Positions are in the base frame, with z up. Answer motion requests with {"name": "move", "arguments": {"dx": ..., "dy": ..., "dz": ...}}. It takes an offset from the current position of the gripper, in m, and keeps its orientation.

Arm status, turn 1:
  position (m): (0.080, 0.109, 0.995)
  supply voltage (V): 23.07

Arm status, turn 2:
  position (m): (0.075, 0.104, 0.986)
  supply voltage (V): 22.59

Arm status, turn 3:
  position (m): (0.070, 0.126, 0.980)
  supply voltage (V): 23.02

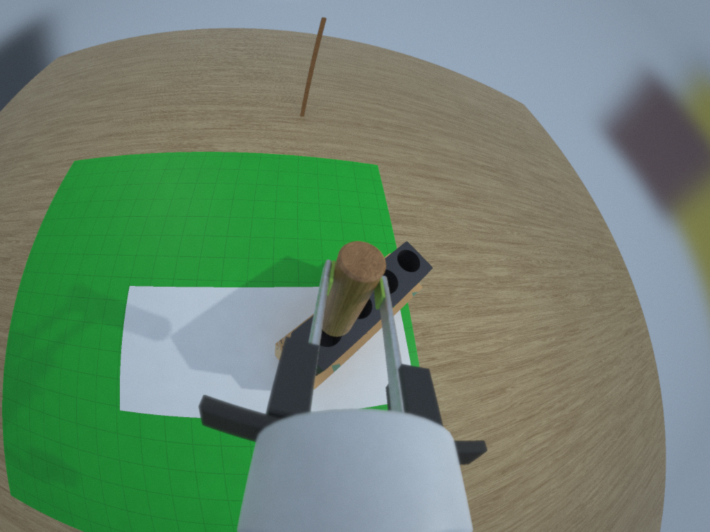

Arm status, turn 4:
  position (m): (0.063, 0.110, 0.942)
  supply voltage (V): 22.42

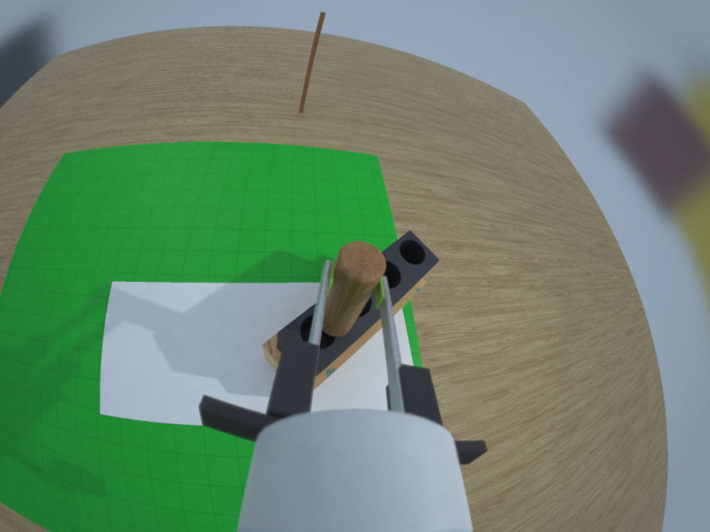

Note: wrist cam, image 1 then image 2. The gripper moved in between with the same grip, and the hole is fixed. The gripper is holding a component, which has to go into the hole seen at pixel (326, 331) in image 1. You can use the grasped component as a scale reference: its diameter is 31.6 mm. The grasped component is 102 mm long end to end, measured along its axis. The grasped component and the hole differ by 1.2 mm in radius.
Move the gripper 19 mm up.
{"name": "move", "arguments": {"dx": 0.000, "dy": 0.000, "dz": 0.019}}
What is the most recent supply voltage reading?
22.42 V
